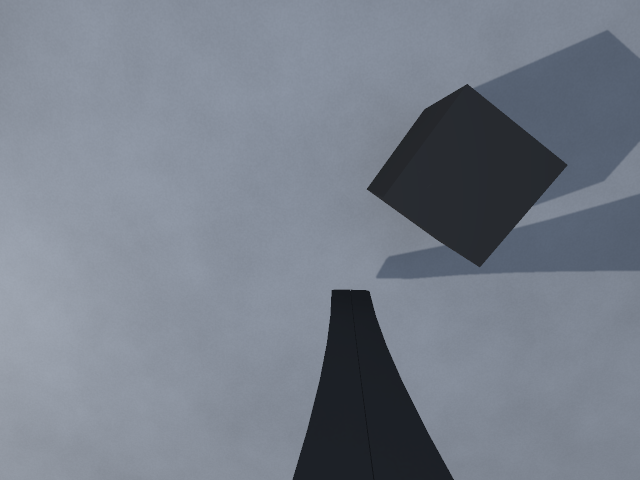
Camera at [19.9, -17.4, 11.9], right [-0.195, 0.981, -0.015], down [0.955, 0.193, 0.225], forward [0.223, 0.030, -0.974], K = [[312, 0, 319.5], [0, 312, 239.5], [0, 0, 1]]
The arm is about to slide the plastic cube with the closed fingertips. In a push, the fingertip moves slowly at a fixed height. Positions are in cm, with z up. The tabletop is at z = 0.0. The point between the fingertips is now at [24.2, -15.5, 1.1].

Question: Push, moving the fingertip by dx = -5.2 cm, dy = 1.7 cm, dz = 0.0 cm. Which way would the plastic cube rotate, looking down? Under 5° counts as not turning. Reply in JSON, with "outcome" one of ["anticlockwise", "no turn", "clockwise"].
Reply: {"outcome": "clockwise"}

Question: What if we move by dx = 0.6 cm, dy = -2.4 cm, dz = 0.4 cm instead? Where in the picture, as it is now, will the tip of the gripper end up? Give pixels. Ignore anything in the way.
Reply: [281, 303]
